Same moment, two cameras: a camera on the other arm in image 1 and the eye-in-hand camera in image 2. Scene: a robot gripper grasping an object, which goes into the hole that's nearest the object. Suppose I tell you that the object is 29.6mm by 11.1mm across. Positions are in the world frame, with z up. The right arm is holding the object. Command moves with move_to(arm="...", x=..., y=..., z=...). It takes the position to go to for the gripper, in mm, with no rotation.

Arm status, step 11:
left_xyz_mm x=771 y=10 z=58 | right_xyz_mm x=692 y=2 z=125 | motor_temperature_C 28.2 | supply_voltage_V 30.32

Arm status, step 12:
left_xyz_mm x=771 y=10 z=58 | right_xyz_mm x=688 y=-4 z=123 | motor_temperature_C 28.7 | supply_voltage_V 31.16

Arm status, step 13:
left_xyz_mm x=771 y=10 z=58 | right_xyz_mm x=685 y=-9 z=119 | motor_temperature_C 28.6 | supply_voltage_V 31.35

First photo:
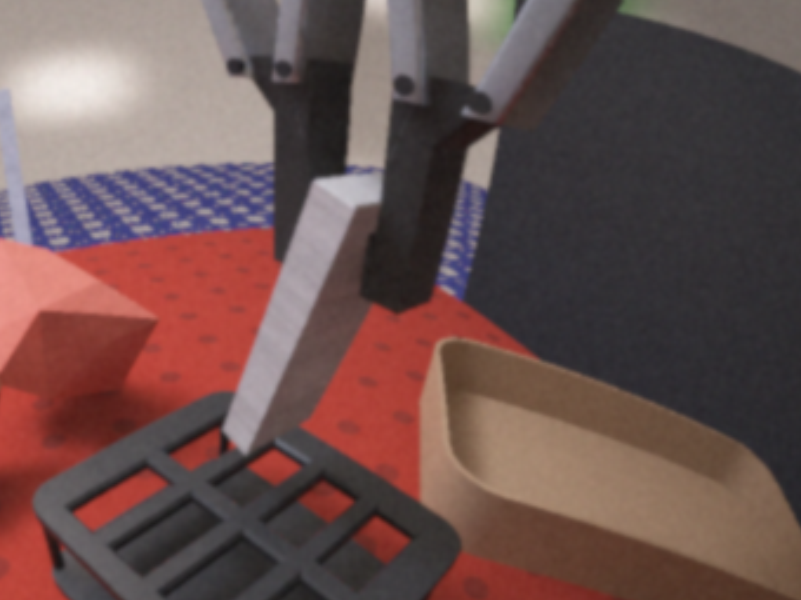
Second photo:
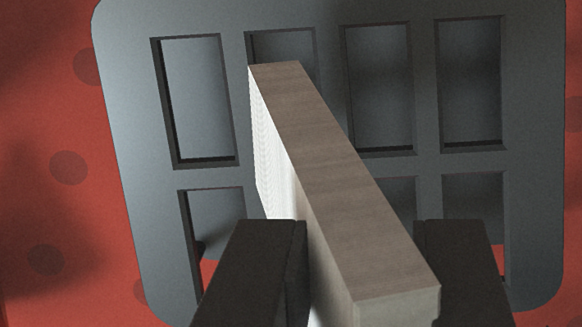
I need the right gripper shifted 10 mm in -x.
move_to(arm="right", x=675, y=-9, z=119)
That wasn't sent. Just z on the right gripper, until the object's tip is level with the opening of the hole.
move_to(arm="right", x=685, y=-9, z=100)
